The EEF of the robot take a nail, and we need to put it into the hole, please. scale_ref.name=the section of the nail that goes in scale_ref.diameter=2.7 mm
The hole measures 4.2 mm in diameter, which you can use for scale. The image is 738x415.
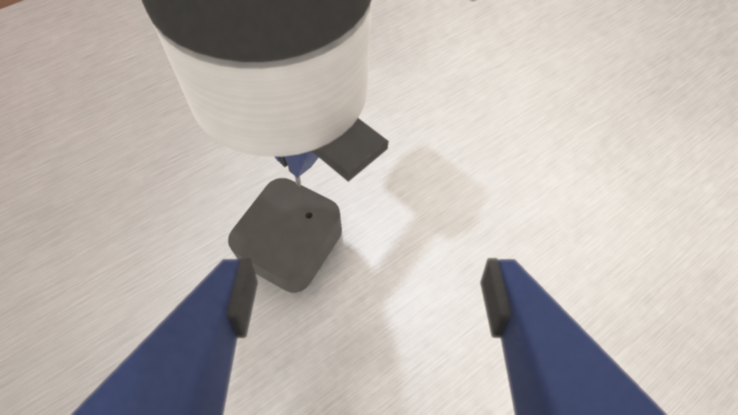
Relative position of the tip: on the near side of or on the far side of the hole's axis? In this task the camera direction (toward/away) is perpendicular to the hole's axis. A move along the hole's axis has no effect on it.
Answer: far side
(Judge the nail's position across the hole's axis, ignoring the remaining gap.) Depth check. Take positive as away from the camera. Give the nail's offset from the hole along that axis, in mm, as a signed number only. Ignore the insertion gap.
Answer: +5
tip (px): [299, 186]
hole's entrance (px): [308, 215]
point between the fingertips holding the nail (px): [294, 164]
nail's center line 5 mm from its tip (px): [298, 182]
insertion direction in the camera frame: [0.00, 0.48, 0.88]
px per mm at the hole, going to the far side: 1.5
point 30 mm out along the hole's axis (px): [302, 189]
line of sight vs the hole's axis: 28 deg
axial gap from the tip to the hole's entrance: 0.025 m
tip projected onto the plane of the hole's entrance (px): [305, 208]
